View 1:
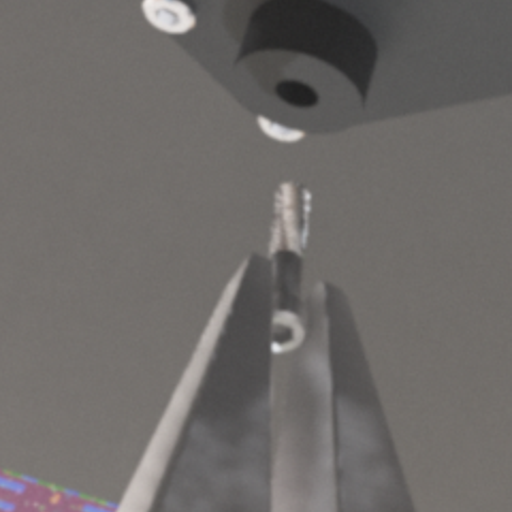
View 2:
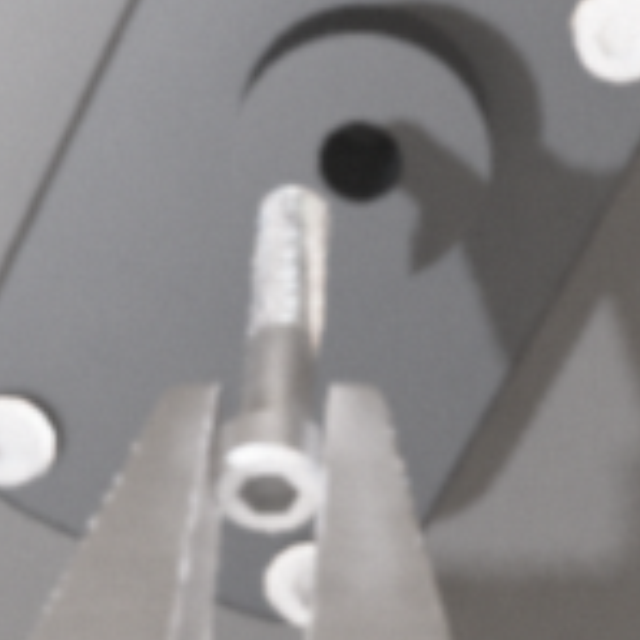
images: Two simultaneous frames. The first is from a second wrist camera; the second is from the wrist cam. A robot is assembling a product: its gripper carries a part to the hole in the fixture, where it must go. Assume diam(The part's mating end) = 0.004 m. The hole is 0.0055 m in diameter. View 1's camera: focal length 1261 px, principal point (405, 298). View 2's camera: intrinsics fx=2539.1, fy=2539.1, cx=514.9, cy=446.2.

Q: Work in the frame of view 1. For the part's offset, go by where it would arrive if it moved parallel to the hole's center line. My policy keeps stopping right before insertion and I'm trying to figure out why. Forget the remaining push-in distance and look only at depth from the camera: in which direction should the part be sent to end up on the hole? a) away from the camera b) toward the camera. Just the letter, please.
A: b

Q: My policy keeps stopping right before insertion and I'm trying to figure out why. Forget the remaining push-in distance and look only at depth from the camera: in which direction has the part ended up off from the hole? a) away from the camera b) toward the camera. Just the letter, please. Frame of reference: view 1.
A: a

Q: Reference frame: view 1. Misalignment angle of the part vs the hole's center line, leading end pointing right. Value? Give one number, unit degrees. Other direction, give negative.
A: -7

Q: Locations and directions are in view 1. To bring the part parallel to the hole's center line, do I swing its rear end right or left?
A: Left

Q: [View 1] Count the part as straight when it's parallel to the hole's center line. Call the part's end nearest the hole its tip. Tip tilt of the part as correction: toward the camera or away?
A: As correction, the tip should be tilted 21° toward the camera.

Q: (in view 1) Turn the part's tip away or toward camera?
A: toward
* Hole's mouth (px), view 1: (297, 94)
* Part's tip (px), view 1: (292, 194)
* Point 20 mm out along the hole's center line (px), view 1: (254, 232)
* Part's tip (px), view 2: (295, 212)
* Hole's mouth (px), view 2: (360, 162)
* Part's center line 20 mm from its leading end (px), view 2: (272, 452)
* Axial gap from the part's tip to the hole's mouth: 12.8 mm
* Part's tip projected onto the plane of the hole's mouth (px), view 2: (308, 151)
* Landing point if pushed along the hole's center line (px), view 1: (318, 108)

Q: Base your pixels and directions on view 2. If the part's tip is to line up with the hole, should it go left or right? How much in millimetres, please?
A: Right, 3.4 mm

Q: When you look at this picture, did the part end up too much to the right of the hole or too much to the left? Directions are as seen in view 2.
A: left
